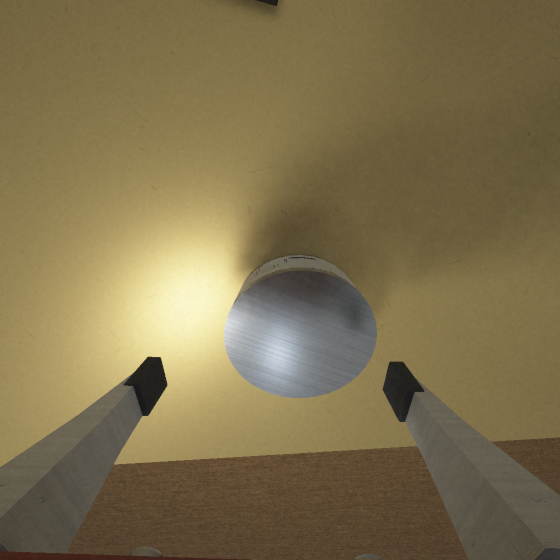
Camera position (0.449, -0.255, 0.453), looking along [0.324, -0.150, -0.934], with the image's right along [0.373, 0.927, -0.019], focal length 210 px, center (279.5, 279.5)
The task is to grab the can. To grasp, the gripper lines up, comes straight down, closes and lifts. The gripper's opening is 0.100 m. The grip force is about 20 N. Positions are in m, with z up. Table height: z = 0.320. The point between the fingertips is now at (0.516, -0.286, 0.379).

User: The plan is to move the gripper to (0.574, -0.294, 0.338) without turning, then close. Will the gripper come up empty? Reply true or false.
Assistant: true

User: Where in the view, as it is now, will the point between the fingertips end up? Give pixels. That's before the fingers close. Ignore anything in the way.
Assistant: (297, 392)

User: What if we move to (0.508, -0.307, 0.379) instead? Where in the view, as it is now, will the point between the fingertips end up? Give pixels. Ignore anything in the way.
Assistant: (226, 373)
